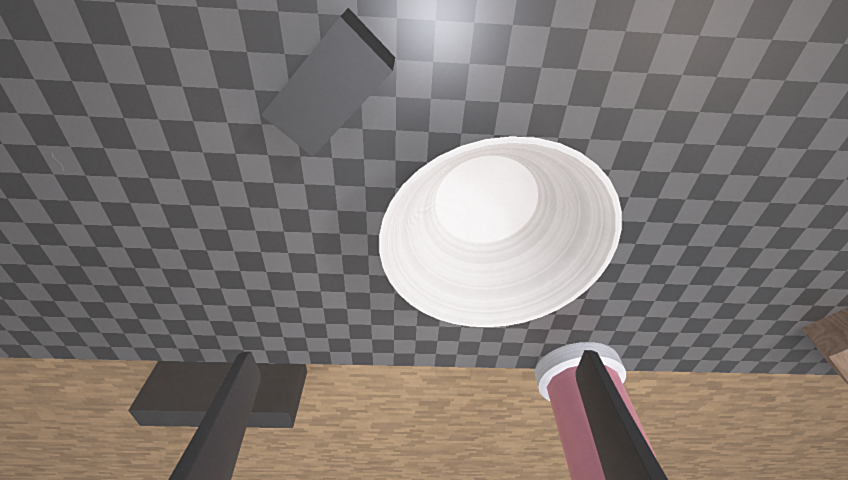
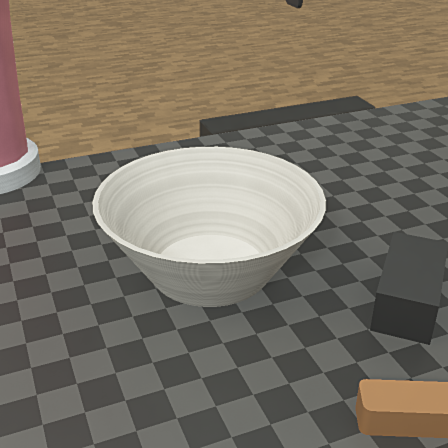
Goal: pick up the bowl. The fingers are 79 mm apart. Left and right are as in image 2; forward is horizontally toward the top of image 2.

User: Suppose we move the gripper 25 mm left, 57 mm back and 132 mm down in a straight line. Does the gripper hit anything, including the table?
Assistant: No
